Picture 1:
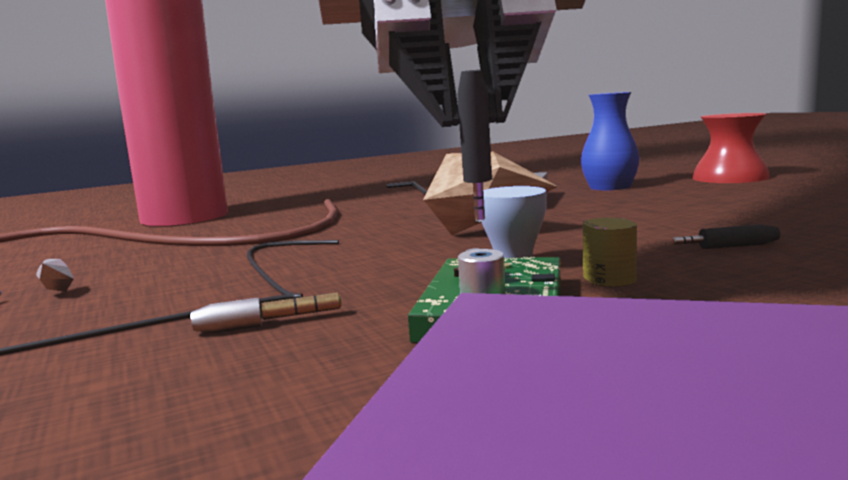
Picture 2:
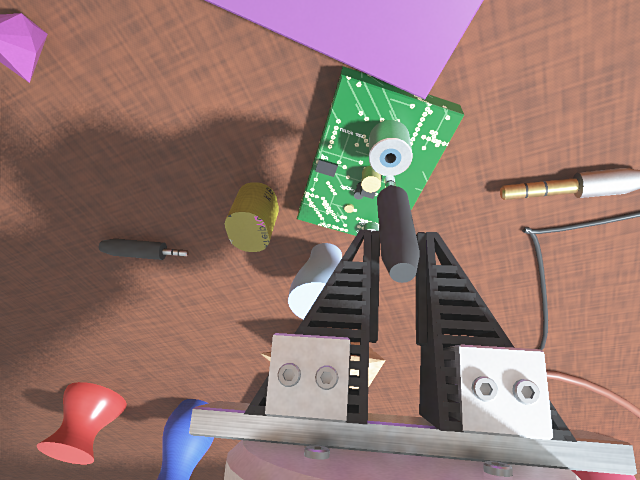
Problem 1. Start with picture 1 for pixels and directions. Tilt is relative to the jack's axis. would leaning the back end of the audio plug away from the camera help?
yes
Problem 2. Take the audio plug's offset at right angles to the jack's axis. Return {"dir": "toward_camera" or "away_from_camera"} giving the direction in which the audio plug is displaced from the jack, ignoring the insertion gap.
{"dir": "away_from_camera"}
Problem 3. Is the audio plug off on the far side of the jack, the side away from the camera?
Yes
